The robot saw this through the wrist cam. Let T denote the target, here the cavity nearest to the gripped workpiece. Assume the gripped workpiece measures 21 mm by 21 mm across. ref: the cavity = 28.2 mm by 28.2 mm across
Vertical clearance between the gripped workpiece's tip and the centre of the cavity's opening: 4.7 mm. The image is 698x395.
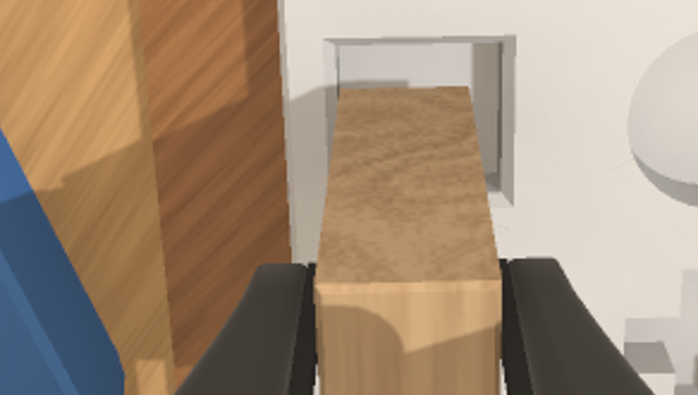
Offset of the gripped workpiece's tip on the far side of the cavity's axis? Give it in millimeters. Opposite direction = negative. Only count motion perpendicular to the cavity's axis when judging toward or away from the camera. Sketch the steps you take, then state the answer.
Leading end at (405, 143), cavity at (420, 125)
Gap along the axis ≈ 4.7 mm
Pushed straight in, it lands at (405, 131)
Its miss has a component of 5.2 px away from the camera
Scale that way ≈ 5.36 px/mm
Offset = 5.2 / 5.36 = 1.0 mm
So: 1.0
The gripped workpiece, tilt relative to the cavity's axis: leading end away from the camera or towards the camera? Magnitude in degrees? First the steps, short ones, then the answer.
If it were straight, the gripped workpiece would be seen about 26° from end-on
It's seen about 27° from end-on
Its back end leans 27 - 26 = 1° away from the camera, so its leading end points towards the camera
So: towards, 1°
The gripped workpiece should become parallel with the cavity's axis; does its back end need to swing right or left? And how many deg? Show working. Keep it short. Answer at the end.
Leading end at (405, 143)
50 mm back along its center line: (409, 334)
If it were straight, that would be at (408, 333)
The difference has a component of 0.0 px right
At about 8.4 px/mm, that's 0.0 / 8.4 = 0.0 mm
Its back end leans asin(0.0 / 50) = 0° that way
So: 0°
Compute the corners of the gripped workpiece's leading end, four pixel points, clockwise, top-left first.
(345, 91), (463, 88), (463, 194), (349, 197)
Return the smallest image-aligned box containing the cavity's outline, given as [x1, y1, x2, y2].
[334, 46, 503, 201]
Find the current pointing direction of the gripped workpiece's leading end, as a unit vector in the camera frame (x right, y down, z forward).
[-0.02, -0.29, 0.96]
